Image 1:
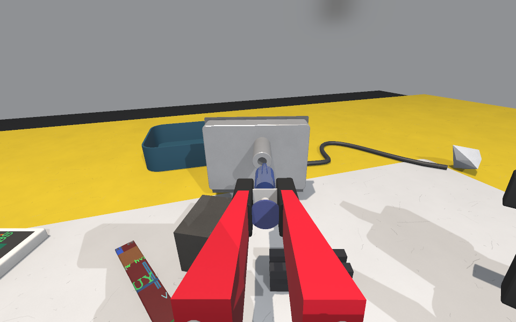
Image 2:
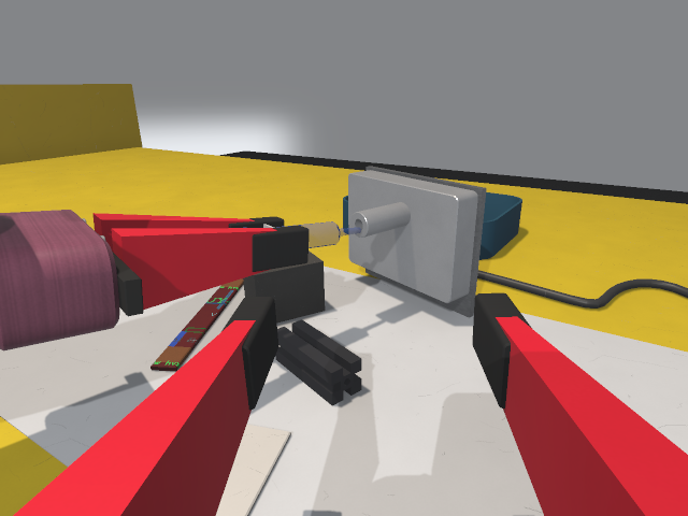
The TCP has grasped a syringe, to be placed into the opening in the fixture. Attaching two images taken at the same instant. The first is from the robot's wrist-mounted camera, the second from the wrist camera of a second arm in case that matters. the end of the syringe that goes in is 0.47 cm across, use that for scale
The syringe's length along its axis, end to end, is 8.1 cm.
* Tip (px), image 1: [264, 164]
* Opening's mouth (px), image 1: [262, 161]
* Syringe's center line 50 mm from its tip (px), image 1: [264, 190]
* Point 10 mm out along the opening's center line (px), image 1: [262, 166]
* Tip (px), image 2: [359, 230]
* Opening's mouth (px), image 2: [358, 225]
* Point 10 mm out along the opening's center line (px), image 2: [346, 228]
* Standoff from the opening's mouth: 1.4 mm
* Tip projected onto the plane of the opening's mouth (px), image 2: [360, 229]
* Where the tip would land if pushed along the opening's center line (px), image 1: [264, 164]
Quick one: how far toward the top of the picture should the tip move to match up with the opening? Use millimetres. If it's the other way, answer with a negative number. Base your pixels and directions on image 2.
3.2
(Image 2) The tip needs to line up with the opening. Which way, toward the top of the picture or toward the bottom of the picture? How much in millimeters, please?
Up, 3.2 mm
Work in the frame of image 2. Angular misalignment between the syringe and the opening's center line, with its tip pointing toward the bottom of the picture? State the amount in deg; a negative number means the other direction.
6
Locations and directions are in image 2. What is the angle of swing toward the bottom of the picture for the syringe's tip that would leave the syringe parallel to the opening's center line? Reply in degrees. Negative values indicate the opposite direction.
-6
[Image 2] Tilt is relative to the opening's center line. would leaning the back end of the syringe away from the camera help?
yes
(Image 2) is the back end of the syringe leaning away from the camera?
no
